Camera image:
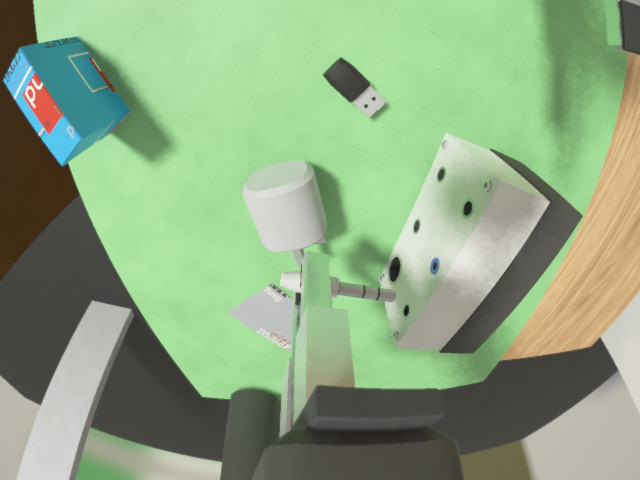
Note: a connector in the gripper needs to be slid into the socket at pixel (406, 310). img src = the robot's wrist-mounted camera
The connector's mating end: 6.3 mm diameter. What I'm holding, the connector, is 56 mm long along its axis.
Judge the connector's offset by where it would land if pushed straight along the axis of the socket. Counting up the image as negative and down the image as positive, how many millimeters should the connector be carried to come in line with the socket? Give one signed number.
+6.8 mm
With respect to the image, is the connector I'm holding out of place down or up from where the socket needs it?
up
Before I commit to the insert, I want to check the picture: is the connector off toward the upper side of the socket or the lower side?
It's off toward the upper side in the picture.
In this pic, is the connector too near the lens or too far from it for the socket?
Too near
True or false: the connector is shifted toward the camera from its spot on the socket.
True
